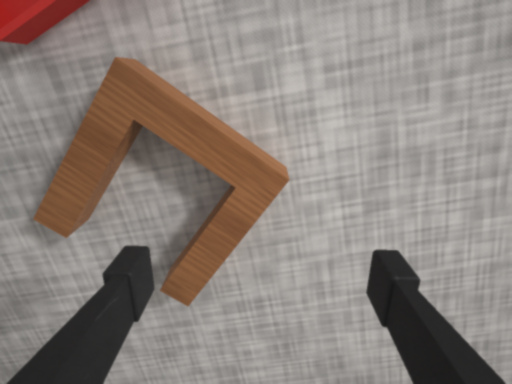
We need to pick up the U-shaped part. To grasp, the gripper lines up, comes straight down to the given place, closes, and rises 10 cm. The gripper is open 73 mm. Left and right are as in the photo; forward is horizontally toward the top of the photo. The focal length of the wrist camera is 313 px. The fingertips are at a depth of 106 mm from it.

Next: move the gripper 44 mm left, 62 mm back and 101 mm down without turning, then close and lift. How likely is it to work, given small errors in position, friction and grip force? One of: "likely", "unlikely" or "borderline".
likely

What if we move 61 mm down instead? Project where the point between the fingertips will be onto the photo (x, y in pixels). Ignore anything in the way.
[261, 201]

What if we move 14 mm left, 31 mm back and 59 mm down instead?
[235, 255]

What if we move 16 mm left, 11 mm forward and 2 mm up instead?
[211, 245]

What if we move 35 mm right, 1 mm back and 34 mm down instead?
[340, 227]

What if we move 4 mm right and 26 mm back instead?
[271, 330]

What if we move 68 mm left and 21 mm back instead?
[73, 317]

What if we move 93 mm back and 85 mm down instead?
[260, 311]

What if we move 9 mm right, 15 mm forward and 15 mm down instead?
[284, 212]
